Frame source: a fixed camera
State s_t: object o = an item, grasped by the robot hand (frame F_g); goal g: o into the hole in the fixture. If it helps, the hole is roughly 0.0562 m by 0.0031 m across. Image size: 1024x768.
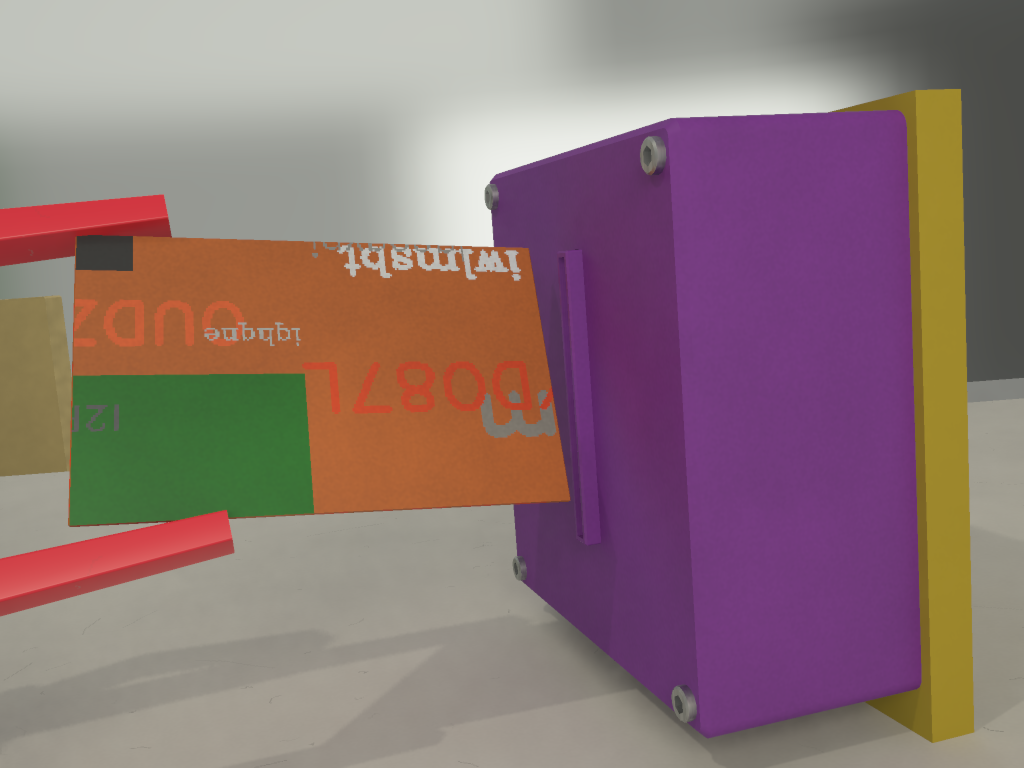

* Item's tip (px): (548, 368)
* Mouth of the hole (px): (570, 399)
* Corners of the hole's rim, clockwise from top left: (558, 257), (564, 257), (583, 539), (577, 535)
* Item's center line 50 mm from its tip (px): (288, 370)
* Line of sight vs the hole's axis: 69°
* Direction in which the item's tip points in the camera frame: [0.95, -0.01, 0.31]
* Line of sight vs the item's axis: 70°
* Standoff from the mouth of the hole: 4.6 mm
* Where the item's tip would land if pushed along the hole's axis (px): (570, 366)
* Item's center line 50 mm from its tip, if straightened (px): (289, 397)

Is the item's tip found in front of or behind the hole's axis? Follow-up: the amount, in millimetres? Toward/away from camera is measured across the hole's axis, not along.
In front, 1.9 mm

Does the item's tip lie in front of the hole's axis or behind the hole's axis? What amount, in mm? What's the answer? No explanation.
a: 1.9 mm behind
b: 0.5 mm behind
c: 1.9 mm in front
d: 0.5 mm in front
c

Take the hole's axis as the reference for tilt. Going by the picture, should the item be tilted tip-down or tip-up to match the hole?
tip-up

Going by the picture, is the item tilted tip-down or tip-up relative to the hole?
tip-down

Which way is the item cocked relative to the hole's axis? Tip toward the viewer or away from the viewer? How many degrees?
Away, 1°

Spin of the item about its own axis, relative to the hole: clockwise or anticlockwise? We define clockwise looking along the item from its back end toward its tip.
Anticlockwise
